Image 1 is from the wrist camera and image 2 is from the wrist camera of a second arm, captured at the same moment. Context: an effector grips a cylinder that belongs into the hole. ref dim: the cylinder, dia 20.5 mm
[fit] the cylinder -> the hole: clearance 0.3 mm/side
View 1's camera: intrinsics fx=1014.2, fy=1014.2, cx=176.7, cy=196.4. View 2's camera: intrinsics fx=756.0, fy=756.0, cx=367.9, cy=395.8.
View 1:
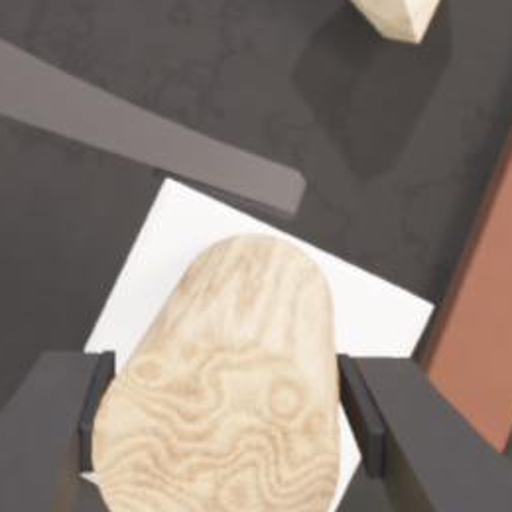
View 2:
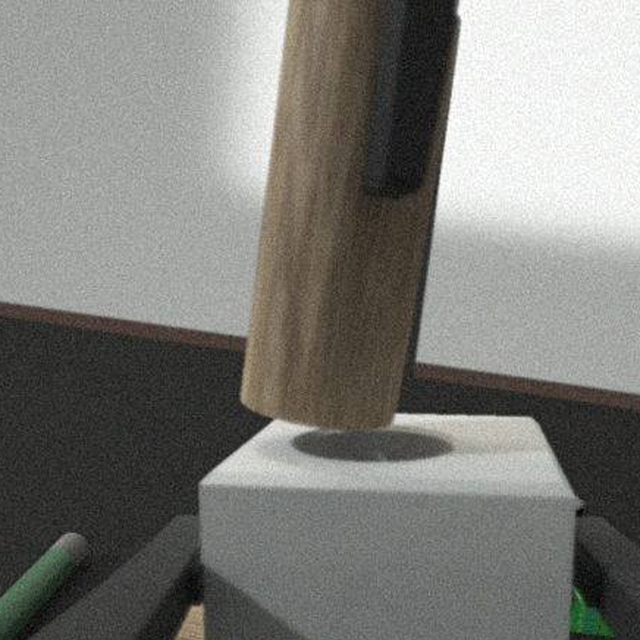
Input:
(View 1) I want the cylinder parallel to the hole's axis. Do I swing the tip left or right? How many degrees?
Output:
left, 6°
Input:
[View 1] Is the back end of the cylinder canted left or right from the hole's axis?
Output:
left
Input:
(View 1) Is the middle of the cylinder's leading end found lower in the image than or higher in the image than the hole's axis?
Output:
higher
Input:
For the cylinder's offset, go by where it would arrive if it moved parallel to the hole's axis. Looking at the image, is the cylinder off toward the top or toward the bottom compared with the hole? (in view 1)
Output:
It's off toward the top of the image.
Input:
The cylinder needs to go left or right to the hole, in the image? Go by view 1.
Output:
Left
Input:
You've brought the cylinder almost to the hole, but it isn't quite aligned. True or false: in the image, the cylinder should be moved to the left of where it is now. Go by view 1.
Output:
True
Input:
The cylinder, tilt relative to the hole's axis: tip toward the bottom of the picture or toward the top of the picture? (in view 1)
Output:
up
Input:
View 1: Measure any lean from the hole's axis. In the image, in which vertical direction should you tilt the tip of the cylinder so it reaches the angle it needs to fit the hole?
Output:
Down
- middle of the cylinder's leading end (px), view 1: (254, 310)
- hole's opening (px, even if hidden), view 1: (234, 360)
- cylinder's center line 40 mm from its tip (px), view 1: (224, 417)
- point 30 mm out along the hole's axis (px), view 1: (242, 409)
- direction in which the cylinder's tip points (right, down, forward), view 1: [0.14, -0.13, 0.98]
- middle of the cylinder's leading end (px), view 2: (318, 406)
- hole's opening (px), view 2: (375, 441)
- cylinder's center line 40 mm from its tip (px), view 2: (364, 88)
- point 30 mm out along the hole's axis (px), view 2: (376, 210)
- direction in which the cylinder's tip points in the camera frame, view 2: [-0.15, 0.96, 0.23]
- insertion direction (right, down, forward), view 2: [0.00, 0.99, 0.16]
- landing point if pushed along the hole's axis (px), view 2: (318, 441)
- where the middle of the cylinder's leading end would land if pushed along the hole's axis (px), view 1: (252, 306)
